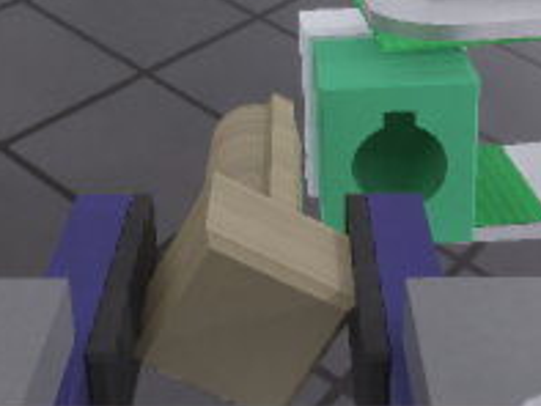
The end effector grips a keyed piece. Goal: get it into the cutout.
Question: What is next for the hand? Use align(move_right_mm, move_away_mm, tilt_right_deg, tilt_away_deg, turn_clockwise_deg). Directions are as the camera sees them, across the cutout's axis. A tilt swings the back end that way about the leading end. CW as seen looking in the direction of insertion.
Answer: align(17.0, 5.7, 1, 1, -31)
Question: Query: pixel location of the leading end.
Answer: [256, 145]
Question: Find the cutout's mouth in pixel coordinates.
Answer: [399, 167]
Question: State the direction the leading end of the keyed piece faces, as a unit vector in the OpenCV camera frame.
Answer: [0.01, -0.38, 0.92]
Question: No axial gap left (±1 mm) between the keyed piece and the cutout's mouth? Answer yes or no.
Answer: Yes
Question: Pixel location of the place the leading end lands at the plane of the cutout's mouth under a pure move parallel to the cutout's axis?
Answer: [256, 144]
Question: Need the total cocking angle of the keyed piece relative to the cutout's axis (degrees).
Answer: 1
